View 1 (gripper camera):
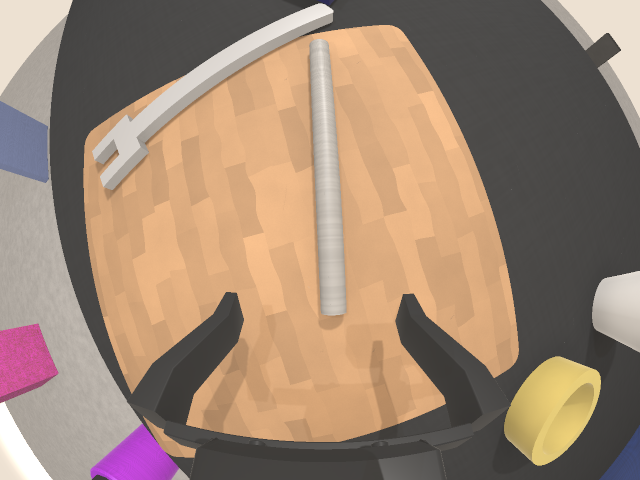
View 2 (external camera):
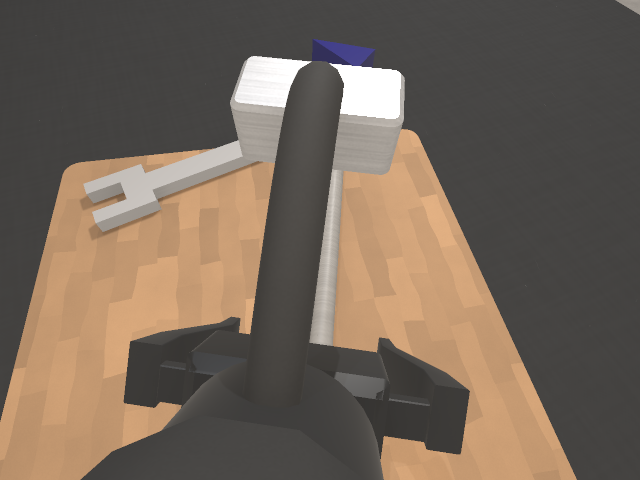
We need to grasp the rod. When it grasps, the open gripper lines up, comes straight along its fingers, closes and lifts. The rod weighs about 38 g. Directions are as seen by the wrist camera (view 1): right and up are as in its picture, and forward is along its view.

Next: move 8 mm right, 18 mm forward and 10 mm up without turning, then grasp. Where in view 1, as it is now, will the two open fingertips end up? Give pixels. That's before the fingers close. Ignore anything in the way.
(262, 283) and (403, 284)

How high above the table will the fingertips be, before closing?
21 mm

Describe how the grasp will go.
It slips out as the fingers close.
